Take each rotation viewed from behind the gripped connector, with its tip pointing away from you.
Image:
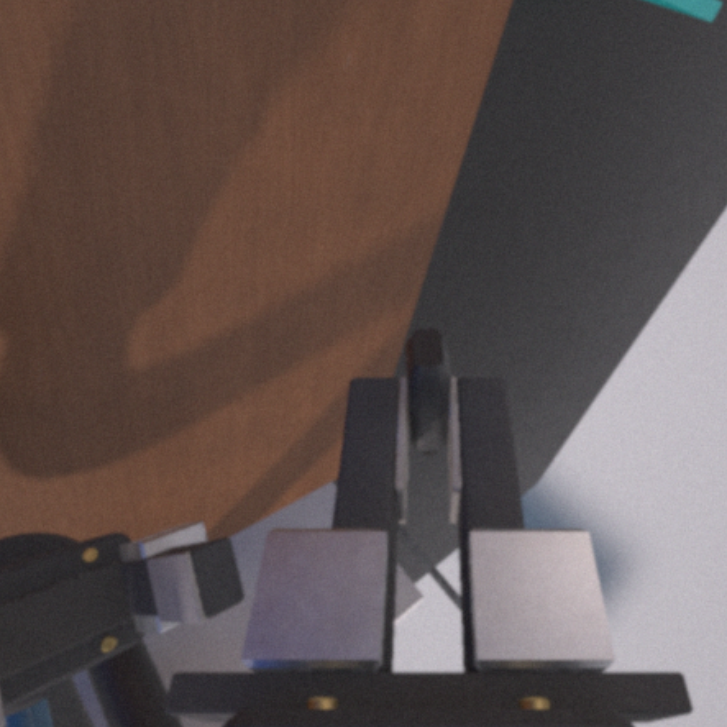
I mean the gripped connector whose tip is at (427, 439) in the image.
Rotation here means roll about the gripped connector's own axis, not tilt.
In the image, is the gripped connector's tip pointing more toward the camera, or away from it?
away

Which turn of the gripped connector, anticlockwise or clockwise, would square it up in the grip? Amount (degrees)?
clockwise, 5°
